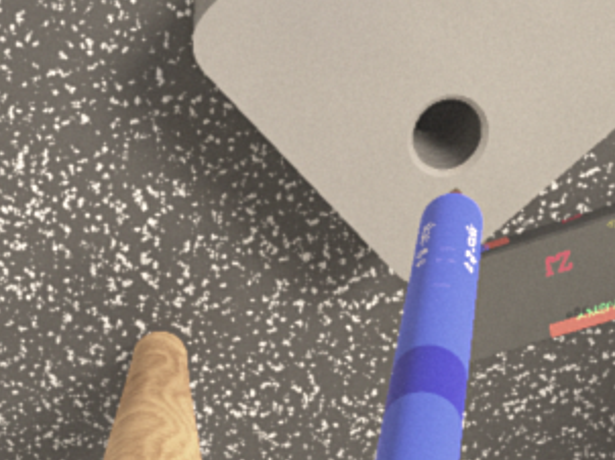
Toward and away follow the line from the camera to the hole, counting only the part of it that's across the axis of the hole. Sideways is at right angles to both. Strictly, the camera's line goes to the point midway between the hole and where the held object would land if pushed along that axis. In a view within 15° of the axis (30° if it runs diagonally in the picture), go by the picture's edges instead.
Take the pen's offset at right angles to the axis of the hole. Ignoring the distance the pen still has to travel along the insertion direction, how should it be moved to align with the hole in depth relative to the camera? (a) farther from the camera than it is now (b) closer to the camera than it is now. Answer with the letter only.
a
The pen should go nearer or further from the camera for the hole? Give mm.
Further, 6 mm.
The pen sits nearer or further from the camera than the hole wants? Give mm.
Nearer, 6 mm.
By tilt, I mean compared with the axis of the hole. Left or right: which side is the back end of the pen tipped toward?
Left
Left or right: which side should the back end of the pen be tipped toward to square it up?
Right
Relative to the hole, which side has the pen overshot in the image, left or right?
Left
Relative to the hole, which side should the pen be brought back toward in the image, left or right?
Right
